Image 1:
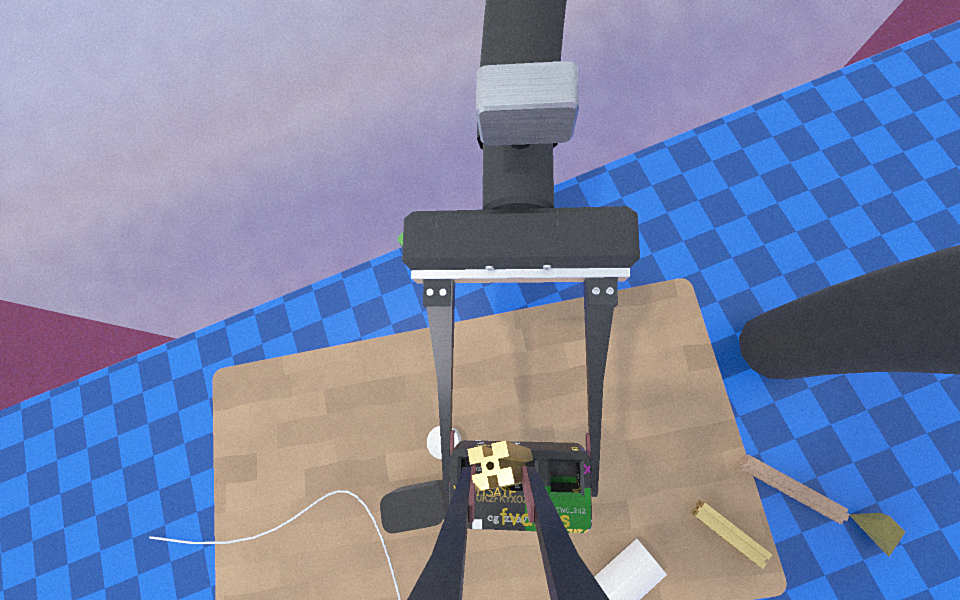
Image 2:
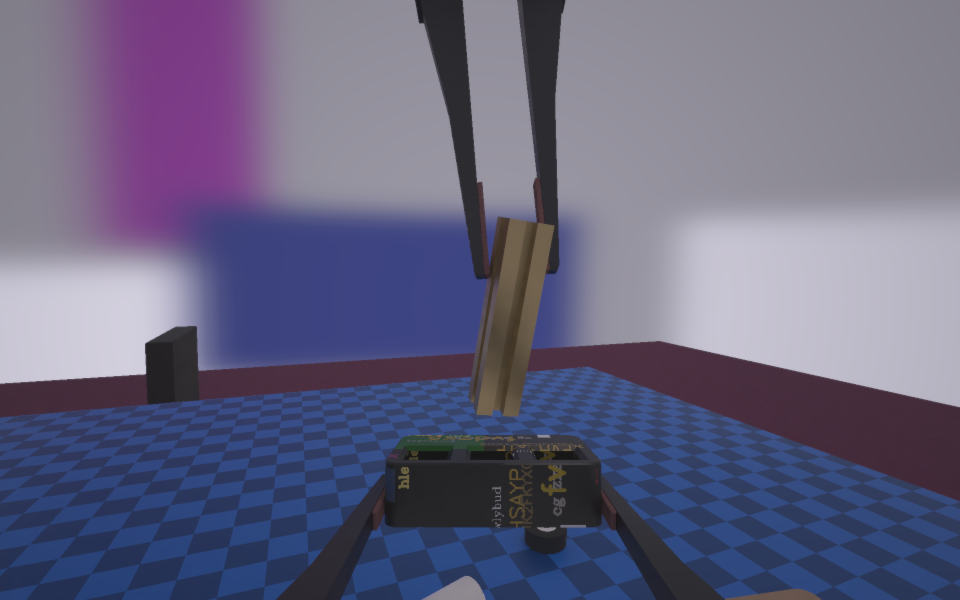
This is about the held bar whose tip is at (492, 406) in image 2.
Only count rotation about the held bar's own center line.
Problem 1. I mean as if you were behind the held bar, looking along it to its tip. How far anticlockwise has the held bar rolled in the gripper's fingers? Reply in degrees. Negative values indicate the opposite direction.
11
